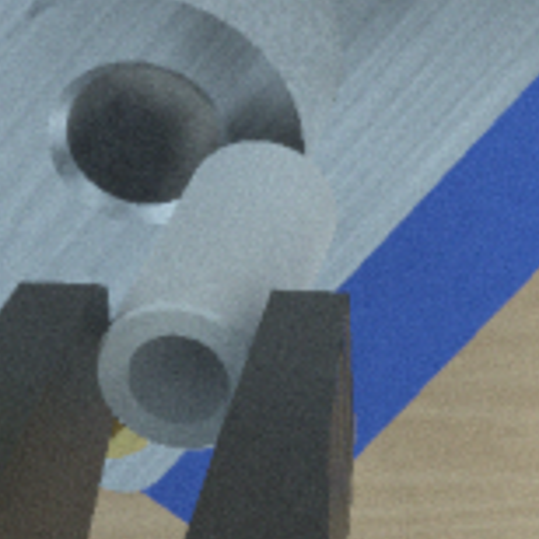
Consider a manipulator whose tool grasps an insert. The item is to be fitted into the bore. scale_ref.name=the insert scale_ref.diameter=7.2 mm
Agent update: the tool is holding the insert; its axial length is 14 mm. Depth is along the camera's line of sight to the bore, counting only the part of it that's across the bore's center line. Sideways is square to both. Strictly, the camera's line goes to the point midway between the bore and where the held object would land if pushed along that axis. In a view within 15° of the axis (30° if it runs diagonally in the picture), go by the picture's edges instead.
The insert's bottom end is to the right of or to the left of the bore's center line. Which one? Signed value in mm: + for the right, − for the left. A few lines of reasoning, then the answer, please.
Leading end at x=262, y=208, bore at x=139, y=143
Gap along the axis ≈ 2.5 mm
Pushed straight in, it lands at x=273, y=182
Its miss has a component of 137.9 px to the right
Scale that way ≈ 20.89 px/mm
Offset = 137.9 / 20.89 = 6.6 mm
Answer: 6.6
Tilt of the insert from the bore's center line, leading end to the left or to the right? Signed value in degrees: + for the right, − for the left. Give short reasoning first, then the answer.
Leading end at x=262, y=208
10 mm back along its center line: x=205, y=324
If it were straight, that would be at x=215, y=325
The difference has a component of 9.0 px to the left
At about 23.15 px/mm, that's 9.0 / 23.15 = 0.4 mm
Its tail end leans asin(0.4 / 10) = 2° that way, so its leading end points to the right
Answer: 2
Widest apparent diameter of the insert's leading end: 152 px
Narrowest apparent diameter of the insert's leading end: 130 px
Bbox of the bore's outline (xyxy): [62, 74, 216, 211]
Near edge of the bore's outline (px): x=167, y=81
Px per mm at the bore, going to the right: 21.0
